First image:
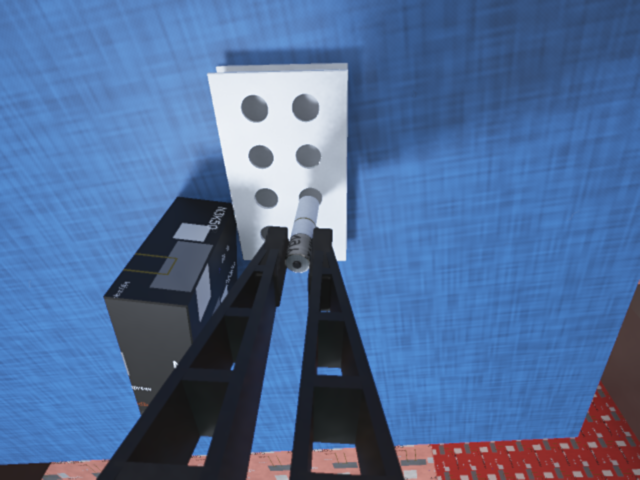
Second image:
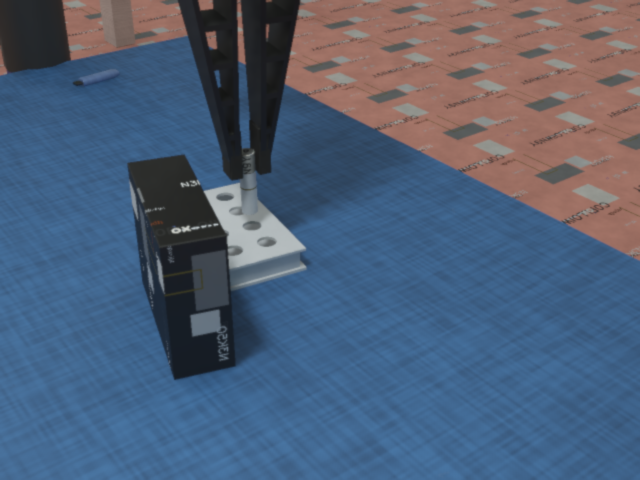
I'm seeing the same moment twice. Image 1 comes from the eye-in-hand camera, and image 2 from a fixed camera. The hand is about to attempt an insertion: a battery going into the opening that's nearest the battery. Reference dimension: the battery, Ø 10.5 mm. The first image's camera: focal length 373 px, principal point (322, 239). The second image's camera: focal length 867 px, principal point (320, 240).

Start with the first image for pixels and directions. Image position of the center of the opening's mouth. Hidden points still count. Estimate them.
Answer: (310, 198)
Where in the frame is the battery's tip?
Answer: (308, 204)
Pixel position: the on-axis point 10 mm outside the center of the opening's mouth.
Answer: (309, 208)
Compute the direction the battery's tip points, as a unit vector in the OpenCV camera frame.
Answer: [0.08, -0.61, 0.79]
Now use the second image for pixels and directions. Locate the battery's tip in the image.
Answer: (250, 211)
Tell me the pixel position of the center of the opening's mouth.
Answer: (252, 225)
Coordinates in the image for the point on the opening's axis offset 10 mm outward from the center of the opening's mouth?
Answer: (251, 212)
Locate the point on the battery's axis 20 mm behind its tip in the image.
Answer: (248, 184)
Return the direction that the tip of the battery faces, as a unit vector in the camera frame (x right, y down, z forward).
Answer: [0.01, 0.83, 0.56]
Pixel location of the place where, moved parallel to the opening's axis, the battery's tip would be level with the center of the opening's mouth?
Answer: (250, 224)
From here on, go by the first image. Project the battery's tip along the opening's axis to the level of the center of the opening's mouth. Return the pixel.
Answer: (310, 194)
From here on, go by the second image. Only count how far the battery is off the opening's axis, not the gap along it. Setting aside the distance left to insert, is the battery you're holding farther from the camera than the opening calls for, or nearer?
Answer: Farther
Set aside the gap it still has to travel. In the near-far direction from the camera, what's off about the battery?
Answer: It's too far from the camera.
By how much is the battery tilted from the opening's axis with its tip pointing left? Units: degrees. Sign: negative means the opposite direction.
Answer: -0.9
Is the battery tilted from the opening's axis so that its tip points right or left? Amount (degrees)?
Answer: 0.9° right
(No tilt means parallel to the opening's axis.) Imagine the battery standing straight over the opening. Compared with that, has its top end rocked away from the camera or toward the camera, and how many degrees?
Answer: Toward the camera, 3.2 degrees.
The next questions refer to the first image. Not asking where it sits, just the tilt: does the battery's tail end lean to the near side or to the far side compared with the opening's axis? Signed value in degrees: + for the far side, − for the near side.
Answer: 2.9
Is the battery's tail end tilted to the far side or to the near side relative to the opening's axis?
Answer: far side
